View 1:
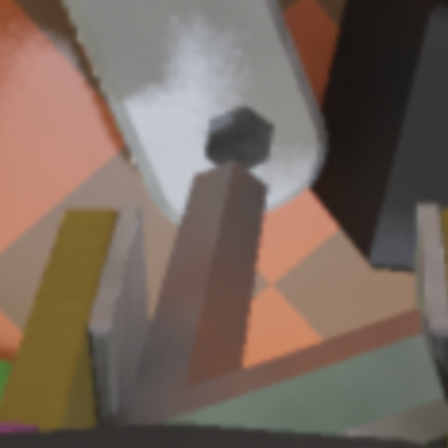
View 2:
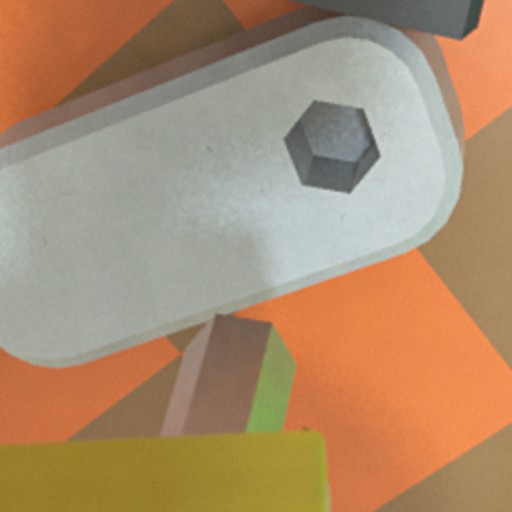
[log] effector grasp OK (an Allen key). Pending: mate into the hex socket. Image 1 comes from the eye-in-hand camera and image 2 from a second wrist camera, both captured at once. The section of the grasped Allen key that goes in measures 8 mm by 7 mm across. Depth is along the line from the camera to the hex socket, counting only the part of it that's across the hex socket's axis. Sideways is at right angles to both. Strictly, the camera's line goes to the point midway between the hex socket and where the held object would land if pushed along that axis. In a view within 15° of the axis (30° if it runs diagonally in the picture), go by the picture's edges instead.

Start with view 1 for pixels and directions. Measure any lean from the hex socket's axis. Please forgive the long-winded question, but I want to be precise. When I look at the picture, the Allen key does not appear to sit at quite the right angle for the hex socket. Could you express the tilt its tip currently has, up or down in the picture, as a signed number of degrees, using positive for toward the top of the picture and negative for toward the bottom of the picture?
-2°

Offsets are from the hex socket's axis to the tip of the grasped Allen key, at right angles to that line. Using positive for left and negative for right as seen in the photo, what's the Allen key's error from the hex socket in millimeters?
+7.3 mm

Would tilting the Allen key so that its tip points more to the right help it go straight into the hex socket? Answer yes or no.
no

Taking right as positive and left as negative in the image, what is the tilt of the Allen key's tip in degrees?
17°

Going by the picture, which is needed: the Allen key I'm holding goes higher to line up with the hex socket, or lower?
lower
